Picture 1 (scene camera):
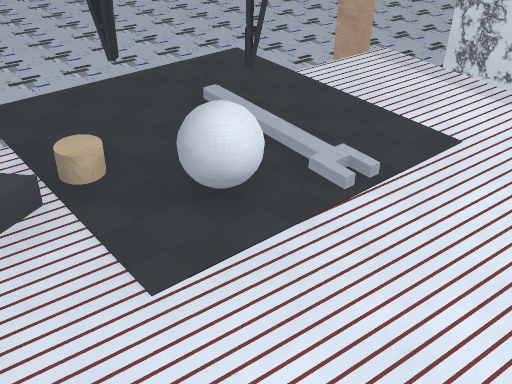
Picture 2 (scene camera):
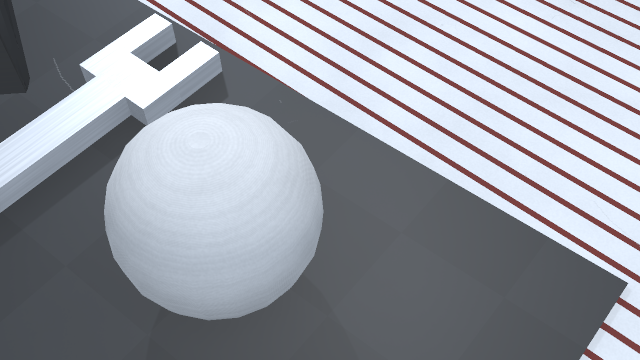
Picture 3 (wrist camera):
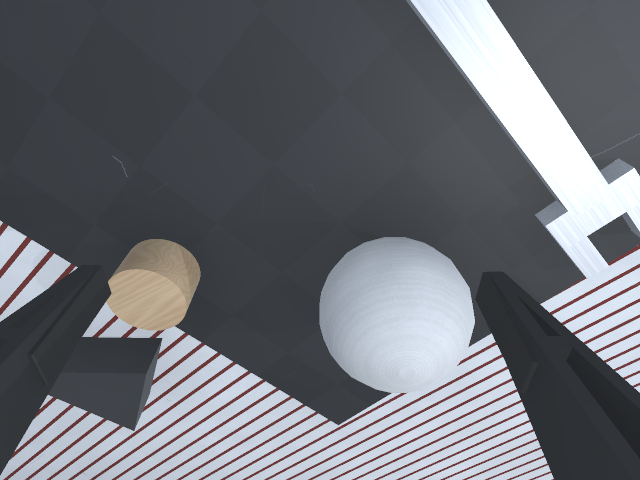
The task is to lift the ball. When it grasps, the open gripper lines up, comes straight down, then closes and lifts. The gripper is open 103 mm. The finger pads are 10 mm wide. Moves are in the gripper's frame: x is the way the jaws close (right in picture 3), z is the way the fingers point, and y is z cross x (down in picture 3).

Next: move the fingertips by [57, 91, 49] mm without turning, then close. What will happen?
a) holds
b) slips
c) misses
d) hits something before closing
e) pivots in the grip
c

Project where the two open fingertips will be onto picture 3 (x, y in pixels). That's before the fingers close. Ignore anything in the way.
[314, 366] and [520, 369]

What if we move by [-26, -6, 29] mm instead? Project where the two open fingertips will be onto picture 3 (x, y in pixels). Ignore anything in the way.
[64, 208] and [376, 213]

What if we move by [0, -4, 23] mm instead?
[136, 224] and [458, 230]

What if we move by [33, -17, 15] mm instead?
[231, 201] and [589, 207]

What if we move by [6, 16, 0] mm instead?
[140, 322] and [485, 328]
